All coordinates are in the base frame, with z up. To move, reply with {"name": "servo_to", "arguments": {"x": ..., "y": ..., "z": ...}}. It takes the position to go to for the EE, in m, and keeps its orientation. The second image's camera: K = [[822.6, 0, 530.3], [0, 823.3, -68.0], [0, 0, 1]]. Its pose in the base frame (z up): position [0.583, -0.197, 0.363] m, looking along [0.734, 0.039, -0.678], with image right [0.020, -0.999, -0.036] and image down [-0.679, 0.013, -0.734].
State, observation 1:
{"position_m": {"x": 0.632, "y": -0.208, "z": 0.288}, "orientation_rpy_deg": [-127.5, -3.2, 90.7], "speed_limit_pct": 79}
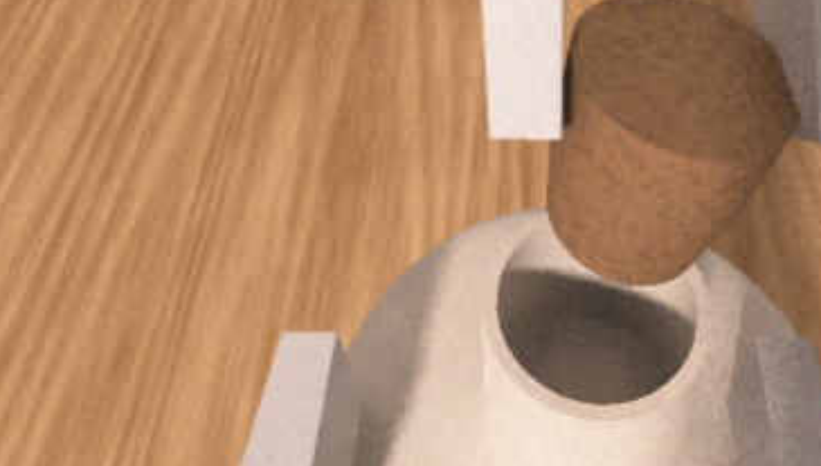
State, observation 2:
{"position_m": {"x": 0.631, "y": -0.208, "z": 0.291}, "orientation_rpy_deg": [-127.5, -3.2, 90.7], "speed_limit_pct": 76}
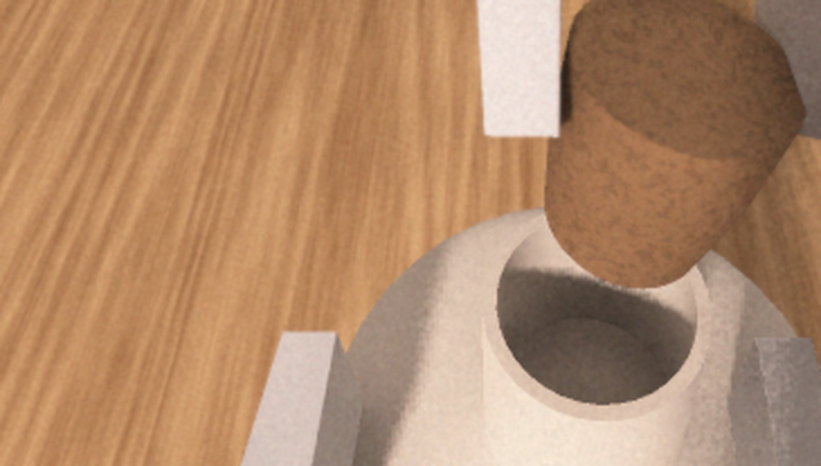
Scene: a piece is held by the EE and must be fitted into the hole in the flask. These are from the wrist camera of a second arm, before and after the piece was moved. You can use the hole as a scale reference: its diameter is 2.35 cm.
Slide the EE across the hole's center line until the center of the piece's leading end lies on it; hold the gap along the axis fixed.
{"name": "servo_to", "arguments": {"x": 0.627, "y": -0.205, "z": 0.292}}
